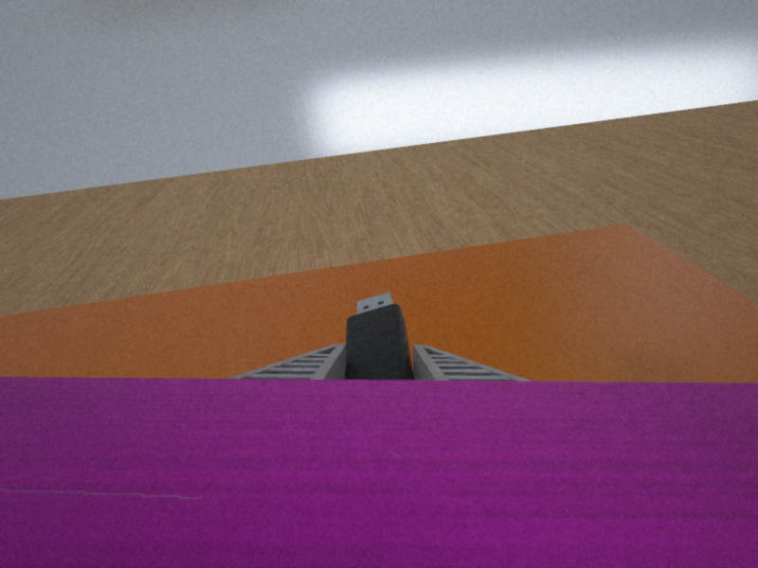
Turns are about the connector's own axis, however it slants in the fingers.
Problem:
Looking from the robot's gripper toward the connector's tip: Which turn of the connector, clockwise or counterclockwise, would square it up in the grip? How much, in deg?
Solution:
clockwise, 18°

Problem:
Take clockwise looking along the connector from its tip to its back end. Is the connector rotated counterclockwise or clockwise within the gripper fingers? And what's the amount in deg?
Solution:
clockwise, 18°

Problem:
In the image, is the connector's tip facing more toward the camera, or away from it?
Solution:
away

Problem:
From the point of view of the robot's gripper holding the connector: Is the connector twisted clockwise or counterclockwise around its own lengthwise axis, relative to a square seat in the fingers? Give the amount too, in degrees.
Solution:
counterclockwise, 18°

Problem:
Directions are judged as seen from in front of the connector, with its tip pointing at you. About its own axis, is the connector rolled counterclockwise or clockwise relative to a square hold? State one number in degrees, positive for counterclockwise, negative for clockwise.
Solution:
-18
